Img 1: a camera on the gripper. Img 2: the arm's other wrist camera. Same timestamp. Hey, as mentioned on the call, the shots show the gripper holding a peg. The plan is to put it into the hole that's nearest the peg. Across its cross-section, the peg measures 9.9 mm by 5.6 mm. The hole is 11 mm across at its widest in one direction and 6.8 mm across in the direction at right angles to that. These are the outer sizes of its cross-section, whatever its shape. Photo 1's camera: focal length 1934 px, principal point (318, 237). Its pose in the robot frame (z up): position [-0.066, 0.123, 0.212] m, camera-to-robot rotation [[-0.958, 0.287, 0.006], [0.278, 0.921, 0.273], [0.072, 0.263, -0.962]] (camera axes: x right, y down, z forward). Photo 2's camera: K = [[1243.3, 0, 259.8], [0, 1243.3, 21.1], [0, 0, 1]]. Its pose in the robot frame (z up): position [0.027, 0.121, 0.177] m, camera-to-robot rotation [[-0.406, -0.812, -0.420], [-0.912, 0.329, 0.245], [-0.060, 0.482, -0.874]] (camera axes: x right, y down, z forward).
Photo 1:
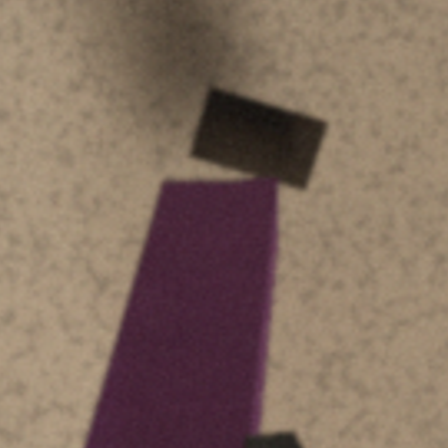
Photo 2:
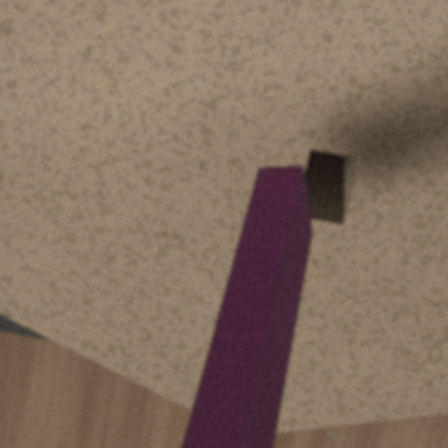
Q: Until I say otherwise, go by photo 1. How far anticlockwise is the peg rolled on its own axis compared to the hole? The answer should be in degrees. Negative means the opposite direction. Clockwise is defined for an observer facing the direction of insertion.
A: +19
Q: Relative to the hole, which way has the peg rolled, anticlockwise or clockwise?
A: anticlockwise
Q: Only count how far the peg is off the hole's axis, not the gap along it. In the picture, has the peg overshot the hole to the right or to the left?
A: It has overshot to the left.
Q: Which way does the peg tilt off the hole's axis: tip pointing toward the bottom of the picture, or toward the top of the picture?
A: up
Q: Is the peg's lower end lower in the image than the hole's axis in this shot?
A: yes
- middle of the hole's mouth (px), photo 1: (258, 139)
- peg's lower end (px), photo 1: (221, 209)
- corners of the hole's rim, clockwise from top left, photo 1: (210, 85), (329, 121), (305, 191), (187, 157)
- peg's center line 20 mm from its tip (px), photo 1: (205, 292)
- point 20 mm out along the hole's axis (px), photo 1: (269, 193)
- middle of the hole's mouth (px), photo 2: (327, 187)
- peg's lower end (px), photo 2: (286, 200)
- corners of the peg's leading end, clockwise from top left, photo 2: (258, 167), (303, 165), (313, 232), (269, 234)
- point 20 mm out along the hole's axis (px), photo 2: (325, 290)
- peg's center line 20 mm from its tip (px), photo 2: (263, 298)
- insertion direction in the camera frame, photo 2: [0.06, -0.48, 0.87]
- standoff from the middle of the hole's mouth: 7 mm
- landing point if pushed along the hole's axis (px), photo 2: (288, 168)
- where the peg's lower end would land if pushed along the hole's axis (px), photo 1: (219, 191)
